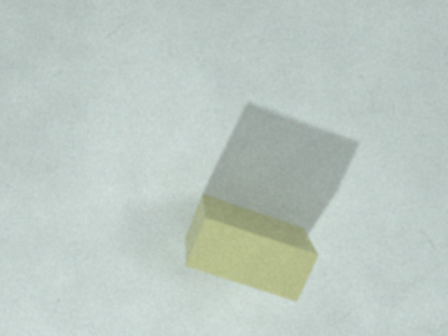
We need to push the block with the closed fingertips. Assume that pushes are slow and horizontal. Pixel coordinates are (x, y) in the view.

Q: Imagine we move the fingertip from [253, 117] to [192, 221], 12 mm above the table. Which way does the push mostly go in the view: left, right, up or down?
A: down

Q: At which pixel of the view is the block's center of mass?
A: [247, 245]

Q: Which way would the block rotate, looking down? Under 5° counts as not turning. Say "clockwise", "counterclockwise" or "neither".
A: counterclockwise
